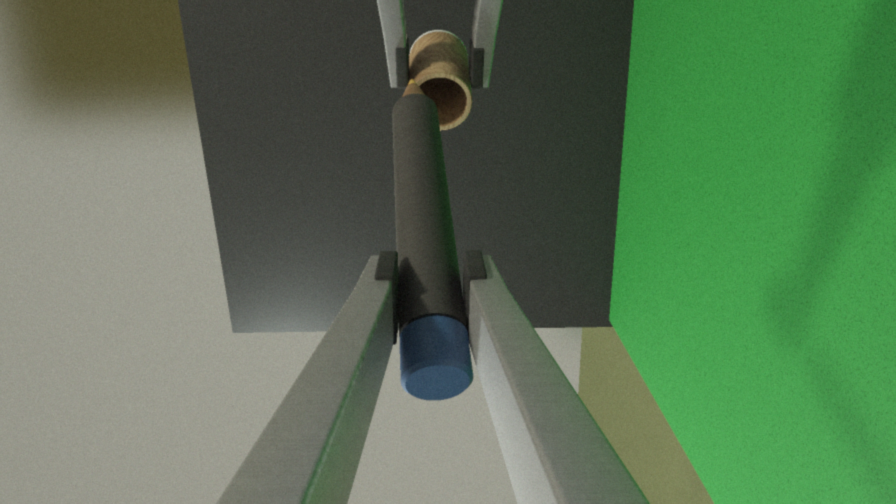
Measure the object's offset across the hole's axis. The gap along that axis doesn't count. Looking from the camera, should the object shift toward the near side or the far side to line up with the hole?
Far side

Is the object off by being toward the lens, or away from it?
Toward the lens, 9.8 mm.

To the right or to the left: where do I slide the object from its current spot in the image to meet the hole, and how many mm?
To the right, 11.1 mm

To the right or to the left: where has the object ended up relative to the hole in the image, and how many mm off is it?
To the left, 11.1 mm

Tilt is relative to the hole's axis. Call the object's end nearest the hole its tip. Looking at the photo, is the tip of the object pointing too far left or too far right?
It's pointing too far left.
